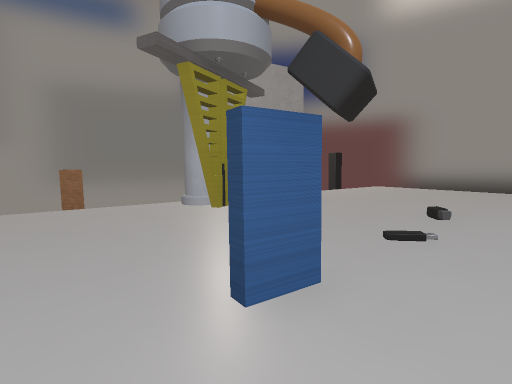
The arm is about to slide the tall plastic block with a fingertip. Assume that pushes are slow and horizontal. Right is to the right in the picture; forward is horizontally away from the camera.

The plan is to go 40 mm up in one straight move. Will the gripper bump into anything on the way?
No
